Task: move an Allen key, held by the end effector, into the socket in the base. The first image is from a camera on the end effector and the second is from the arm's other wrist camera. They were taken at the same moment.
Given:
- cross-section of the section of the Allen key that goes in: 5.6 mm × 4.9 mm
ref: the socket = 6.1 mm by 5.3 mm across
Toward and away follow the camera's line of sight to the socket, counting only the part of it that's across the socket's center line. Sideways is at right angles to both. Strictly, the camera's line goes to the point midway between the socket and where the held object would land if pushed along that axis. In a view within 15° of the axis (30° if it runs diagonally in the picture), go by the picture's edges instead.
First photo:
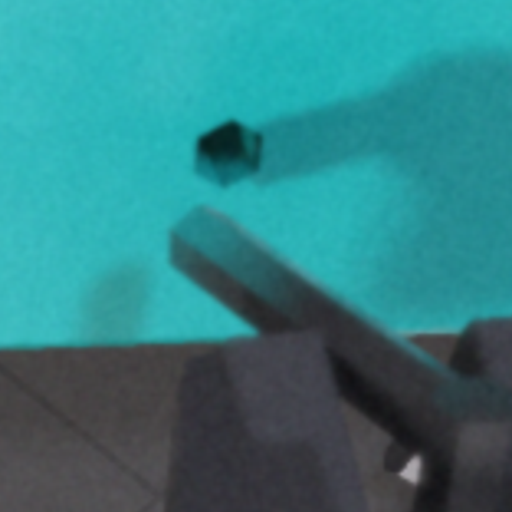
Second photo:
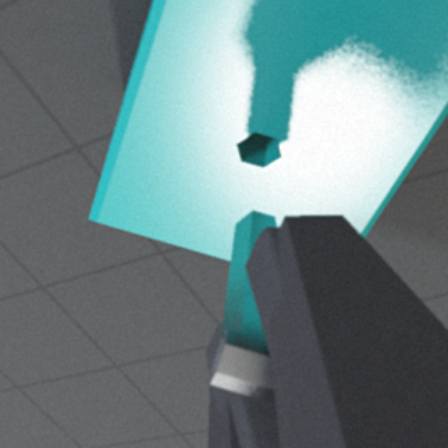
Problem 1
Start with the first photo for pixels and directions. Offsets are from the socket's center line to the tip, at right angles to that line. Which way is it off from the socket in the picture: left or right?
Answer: Left

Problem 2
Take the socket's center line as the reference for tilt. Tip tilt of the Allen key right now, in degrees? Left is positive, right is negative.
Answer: +20°

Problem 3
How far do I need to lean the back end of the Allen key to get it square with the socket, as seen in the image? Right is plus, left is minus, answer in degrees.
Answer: -20°

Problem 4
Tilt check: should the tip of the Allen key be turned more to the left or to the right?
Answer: right
